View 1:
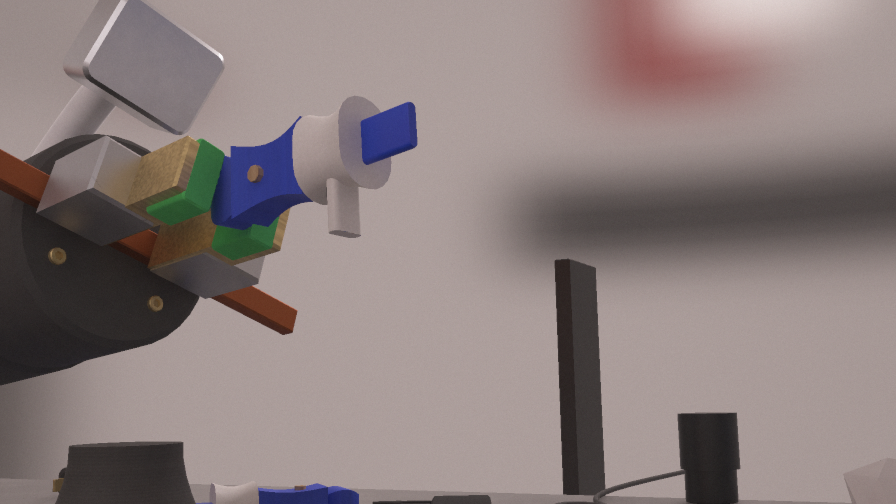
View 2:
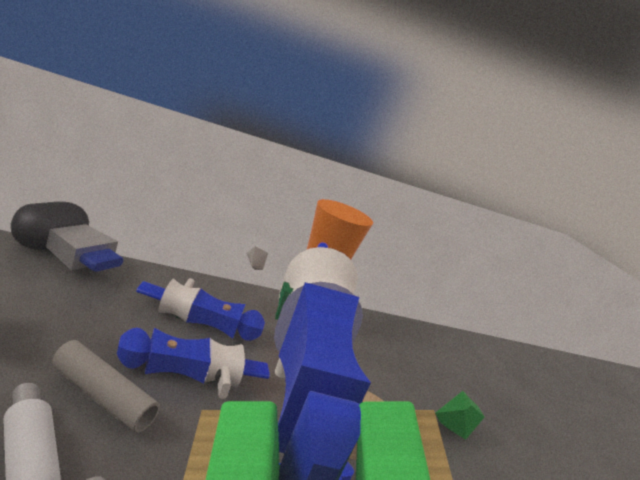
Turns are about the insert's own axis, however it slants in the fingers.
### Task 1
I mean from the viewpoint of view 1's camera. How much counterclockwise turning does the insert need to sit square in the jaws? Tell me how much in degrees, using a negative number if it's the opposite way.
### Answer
-18
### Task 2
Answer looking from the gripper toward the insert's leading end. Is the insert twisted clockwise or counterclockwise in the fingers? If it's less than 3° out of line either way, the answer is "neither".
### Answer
Clockwise
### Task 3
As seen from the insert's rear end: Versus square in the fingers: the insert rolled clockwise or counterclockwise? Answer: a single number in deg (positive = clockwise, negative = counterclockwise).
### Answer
+18
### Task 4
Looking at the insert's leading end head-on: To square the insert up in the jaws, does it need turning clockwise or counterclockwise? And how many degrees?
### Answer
Clockwise, 18°
